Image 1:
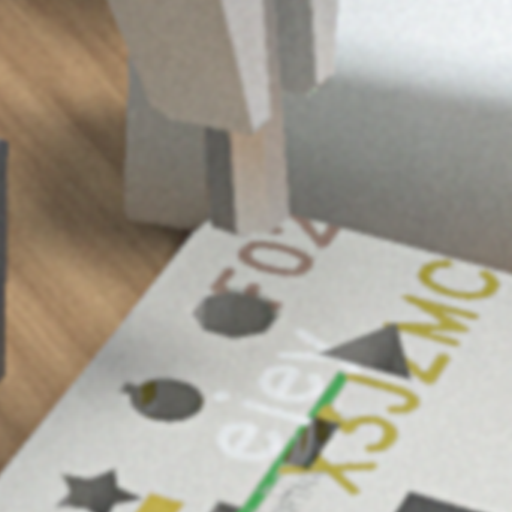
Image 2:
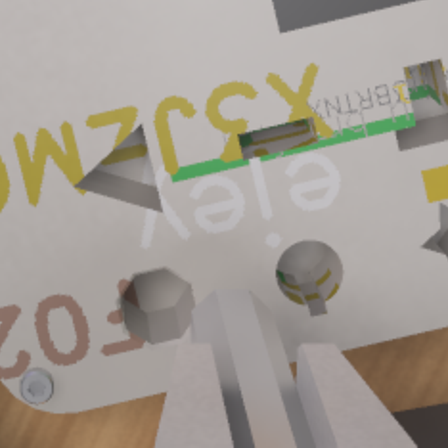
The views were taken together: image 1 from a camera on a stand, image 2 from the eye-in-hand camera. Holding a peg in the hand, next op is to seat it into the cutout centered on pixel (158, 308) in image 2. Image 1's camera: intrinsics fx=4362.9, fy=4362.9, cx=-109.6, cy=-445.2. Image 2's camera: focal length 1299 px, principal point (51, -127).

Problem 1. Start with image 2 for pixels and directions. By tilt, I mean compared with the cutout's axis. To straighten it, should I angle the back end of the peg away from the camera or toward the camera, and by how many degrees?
Toward the camera, 6 degrees

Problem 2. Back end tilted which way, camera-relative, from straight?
Away from the camera.

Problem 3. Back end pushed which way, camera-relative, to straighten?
Toward the camera.

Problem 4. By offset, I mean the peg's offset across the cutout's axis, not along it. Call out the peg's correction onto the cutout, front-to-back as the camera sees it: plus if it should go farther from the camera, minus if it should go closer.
+4.8 mm

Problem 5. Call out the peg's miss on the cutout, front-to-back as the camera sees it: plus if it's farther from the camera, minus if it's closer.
-4.8 mm

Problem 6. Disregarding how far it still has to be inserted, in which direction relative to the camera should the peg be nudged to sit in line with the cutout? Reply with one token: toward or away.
away

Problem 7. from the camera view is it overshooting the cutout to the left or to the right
to the right

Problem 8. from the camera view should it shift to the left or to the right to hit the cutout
to the left

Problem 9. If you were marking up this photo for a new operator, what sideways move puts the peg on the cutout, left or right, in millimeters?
Left, 8.9 mm
